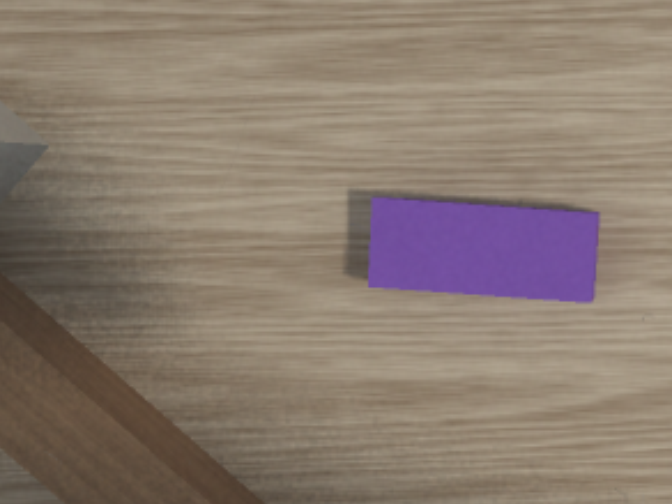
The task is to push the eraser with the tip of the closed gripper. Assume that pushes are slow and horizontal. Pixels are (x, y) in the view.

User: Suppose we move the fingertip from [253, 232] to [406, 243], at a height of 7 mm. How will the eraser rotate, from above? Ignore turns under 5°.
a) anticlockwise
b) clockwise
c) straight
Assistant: c
